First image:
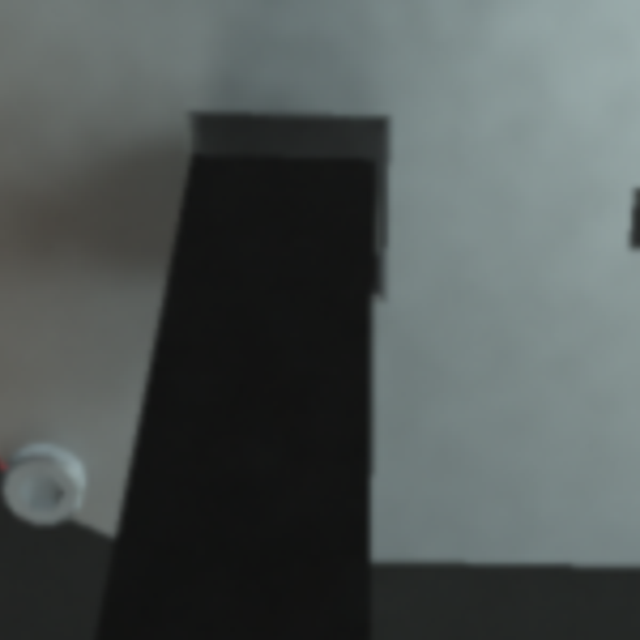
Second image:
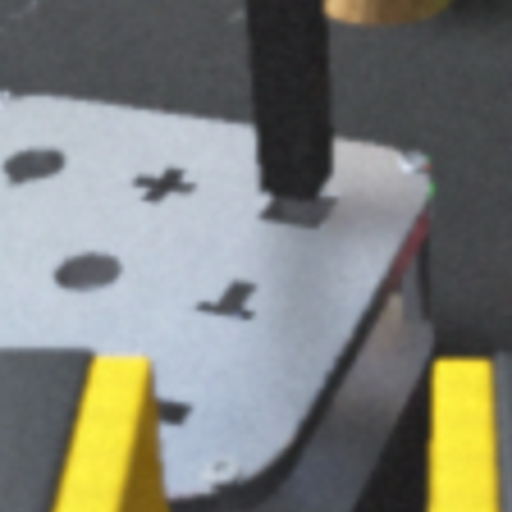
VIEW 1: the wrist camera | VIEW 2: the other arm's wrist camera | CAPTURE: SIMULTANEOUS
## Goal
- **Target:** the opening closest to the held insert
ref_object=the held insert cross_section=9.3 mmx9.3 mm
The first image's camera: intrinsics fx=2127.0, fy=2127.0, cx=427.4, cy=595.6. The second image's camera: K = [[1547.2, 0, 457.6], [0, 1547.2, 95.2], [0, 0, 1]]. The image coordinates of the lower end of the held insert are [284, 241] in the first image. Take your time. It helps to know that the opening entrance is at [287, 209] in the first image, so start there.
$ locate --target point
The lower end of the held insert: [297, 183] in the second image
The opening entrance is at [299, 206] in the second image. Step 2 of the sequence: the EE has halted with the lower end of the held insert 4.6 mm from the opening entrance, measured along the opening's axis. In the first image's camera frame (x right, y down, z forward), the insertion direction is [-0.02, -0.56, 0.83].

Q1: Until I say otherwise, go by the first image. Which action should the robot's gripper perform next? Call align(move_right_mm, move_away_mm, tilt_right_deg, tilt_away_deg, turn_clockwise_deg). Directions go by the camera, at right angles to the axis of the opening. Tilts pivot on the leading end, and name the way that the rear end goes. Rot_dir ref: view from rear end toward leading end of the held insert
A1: align(0.0, 0.2, 0, 0, 0)
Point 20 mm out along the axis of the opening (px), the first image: [270, 385]
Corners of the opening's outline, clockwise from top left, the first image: [189, 116], [383, 121], [379, 297], [195, 293]
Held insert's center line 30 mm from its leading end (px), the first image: [253, 554]
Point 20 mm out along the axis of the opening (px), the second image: [292, 98]
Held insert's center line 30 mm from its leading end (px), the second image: [287, 14]
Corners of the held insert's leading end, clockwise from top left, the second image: [281, 164], [334, 173], [314, 202], [259, 193]
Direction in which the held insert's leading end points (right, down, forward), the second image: [0.00, 0.88, 0.48]
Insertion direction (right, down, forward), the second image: [0.00, 0.88, 0.48]
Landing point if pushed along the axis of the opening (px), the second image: [298, 207]
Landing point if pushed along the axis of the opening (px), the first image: [287, 206]
